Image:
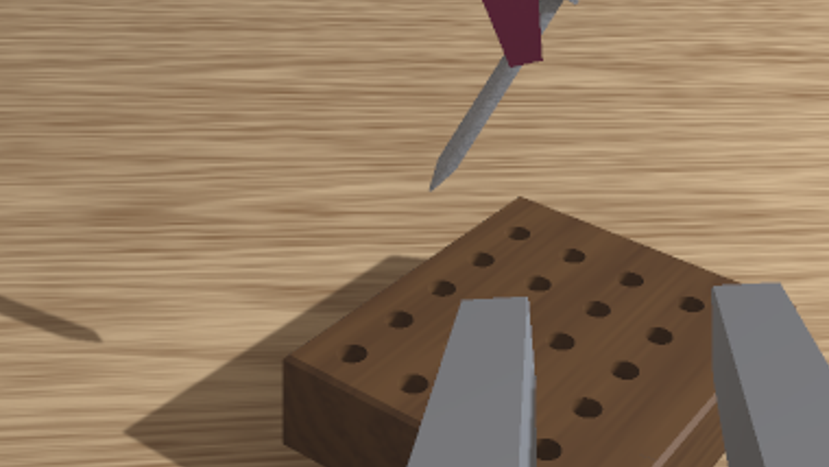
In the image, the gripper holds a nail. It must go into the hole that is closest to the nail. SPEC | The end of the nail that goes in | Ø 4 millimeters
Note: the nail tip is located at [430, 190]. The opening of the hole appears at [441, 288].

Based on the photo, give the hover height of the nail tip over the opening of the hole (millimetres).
21.8 mm
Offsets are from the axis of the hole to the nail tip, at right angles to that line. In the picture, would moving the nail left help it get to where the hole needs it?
No
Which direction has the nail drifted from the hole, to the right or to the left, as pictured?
It has drifted to the left.
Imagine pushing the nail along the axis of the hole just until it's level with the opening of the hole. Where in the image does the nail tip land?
[424, 288]
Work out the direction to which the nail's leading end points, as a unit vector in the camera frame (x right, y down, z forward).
[-0.54, 0.84, 0.11]
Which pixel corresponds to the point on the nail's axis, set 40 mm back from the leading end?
[545, 8]
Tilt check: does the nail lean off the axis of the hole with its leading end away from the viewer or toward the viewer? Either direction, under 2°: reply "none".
toward
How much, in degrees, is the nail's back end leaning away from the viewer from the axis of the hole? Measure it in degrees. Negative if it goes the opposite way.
19
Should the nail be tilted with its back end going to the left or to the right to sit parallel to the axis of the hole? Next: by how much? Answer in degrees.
left, 28°
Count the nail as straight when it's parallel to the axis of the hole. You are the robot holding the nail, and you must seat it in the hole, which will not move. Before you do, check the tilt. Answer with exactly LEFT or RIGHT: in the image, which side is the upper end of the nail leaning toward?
RIGHT
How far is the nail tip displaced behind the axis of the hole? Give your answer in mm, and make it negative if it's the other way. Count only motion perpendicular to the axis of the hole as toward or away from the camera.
-0.4
